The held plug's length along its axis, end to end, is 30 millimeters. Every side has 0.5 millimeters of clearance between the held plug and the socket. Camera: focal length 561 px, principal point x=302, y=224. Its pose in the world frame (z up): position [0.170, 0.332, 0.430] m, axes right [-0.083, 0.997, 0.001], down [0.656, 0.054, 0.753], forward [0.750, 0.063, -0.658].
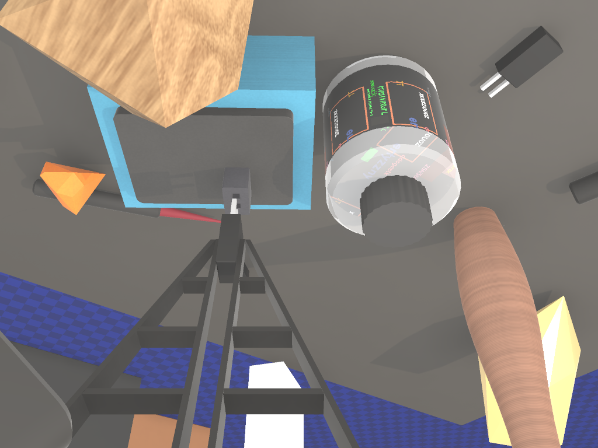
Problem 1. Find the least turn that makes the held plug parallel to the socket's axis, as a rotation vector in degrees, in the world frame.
[0, 2, 0]

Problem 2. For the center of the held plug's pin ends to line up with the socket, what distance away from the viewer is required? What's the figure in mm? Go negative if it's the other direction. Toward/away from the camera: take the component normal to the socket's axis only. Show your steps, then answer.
Tip at x=235, y=205, socket at x=236, y=201
Gap along the axis ≈ 5.6 mm
Pushed straight in, it lands at x=236, y=193
Its miss has a component of 7.7 px toward the viewer
Scale that way ≈ 1.93 px/mm
Offset = 7.7 / 1.93 = 4.0 mm
So: +4.0

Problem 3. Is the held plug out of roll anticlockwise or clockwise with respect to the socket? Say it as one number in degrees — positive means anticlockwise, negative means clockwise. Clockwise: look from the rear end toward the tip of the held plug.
+1

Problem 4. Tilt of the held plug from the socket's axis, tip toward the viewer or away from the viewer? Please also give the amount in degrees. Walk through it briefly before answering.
Tip at x=235, y=205
20 mm back along its center line: x=230, y=249
If it were straight, that would be at x=230, y=250
The difference has a component of 1.4 px toward the viewer
At about 1.92 px/mm, that's 1.4 / 1.92 = 0.7 mm
Its rear end leans asin(0.7 / 20) = 2° that way, so its tip points away from the viewer
So: 2 deg away

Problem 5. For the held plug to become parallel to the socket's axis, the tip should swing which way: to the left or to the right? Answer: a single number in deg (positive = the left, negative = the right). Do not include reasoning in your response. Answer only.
0

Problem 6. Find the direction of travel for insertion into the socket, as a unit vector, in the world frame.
[0.00, 0.00, -1.00]

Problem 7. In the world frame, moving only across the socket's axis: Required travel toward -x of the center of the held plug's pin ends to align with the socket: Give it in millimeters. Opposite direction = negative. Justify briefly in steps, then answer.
Move to the right ≈ 0.2 mm, along [0.08, 1.00, 0.00]
Move away from the viewer ≈ 4.0 mm, along [1.00, -0.08, 0.00]
x: 0.2 × 0.08 + 4.0 × 1.0 = 4.0 mm
So: -4.0

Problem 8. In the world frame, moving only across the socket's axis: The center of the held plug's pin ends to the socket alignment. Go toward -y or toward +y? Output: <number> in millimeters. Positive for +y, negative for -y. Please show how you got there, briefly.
Move to the right ≈ 0.2 mm, along [0.08, 1.00, 0.00]
Move away from the viewer ≈ 4.0 mm, along [1.00, -0.08, 0.00]
y: 0.2 × 1.0 + 4.0 × -0.08 = -0.1 mm
So: -0.1
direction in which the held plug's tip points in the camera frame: [0.00, -0.73, 0.68]
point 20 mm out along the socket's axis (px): x=231, y=244
